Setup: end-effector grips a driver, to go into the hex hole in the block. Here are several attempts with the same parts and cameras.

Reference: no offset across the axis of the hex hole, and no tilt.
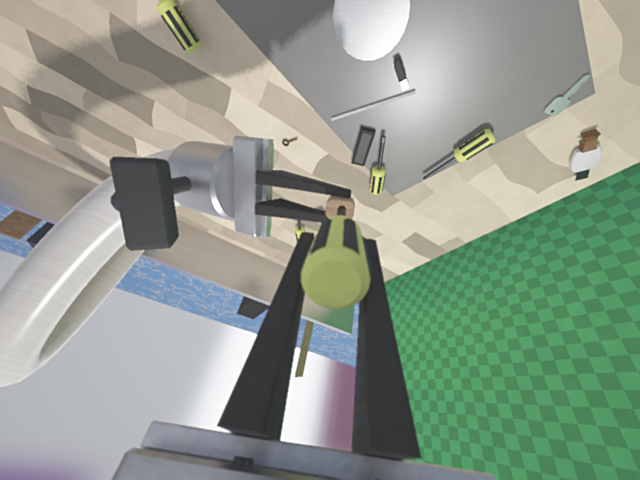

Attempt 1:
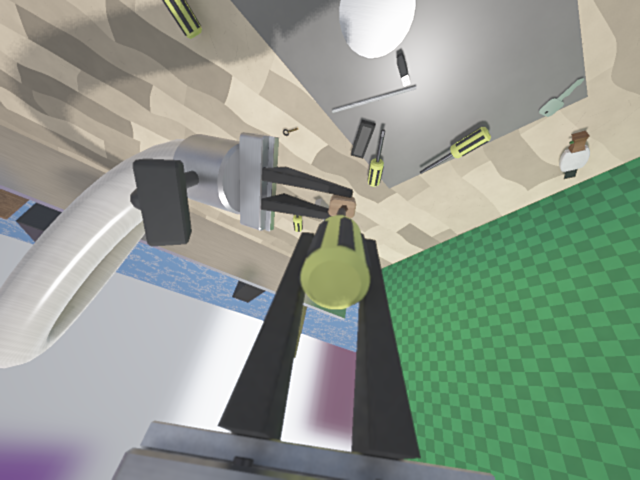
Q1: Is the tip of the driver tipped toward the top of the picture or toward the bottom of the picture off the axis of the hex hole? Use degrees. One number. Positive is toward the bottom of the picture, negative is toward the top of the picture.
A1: +3
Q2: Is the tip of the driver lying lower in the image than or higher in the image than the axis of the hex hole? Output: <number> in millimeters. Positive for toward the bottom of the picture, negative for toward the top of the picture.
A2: -3
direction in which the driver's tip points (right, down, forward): [0.09, -0.33, 0.94]

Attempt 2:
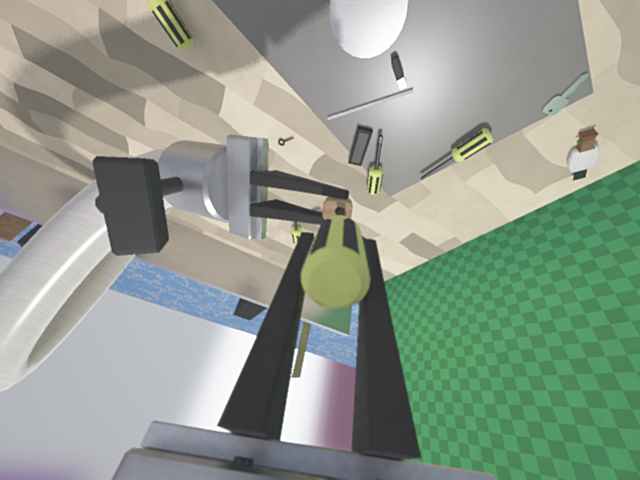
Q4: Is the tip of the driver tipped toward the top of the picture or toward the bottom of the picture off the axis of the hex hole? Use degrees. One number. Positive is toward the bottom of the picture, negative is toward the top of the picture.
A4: 0
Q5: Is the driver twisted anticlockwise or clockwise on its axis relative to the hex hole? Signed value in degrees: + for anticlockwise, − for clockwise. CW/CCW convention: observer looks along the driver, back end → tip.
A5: 0
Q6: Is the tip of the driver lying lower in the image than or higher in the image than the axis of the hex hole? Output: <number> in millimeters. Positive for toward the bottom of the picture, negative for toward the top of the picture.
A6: 0
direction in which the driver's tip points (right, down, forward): [0.09, -0.33, 0.94]
